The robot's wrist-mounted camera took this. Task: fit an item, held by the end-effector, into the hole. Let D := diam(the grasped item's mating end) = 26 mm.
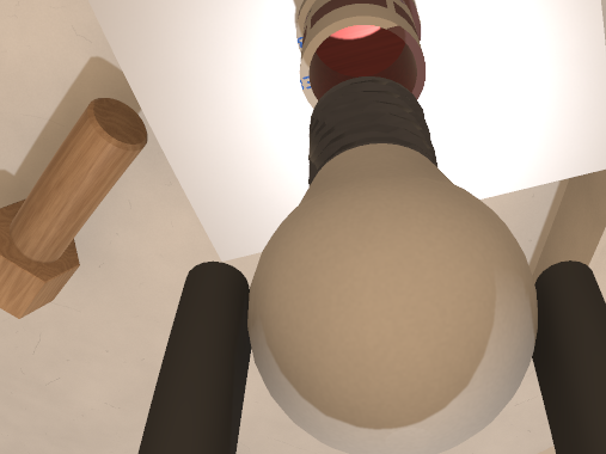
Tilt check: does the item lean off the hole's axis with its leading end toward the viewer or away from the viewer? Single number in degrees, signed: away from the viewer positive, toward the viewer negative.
-3
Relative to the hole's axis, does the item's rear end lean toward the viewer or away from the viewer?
away
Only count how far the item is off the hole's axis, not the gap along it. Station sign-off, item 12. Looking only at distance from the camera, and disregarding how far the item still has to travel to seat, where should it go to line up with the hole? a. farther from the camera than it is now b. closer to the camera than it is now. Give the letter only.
b
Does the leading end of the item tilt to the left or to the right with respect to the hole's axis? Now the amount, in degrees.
1° left
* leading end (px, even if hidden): (366, 124)
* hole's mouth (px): (363, 74)
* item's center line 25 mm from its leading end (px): (376, 196)
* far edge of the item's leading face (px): (370, 166)
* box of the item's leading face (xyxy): [313, 77, 419, 167]
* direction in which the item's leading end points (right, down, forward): [-0.06, -0.67, 0.74]
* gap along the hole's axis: 0.0218 m
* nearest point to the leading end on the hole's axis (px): (367, 118)
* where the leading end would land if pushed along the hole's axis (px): (362, 80)
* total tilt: 4°
